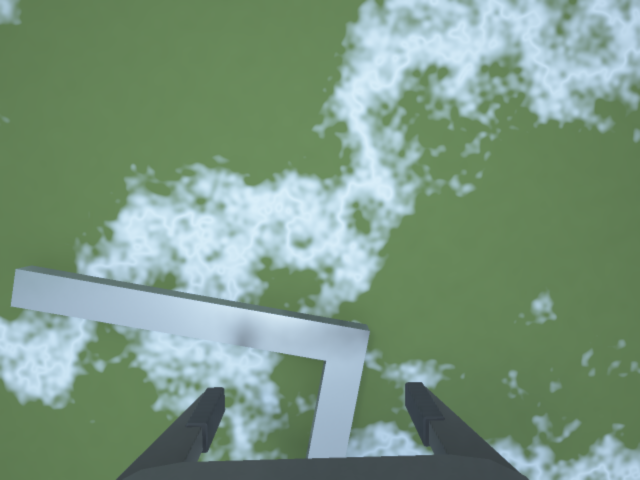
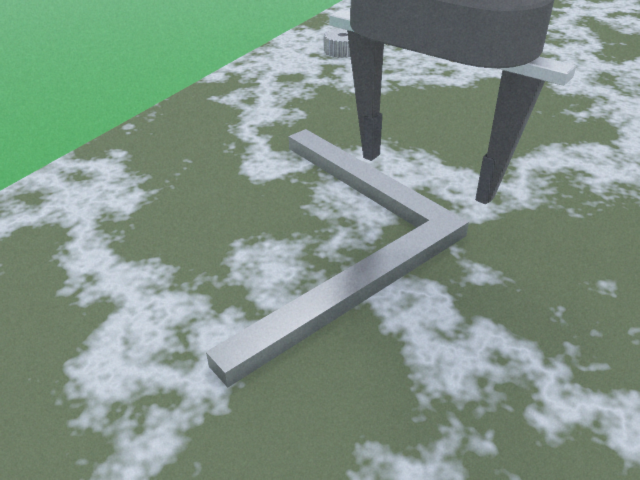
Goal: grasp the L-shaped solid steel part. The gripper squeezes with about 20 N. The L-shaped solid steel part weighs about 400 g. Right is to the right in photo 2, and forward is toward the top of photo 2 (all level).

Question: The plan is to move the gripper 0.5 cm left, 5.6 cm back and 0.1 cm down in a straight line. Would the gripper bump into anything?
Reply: No
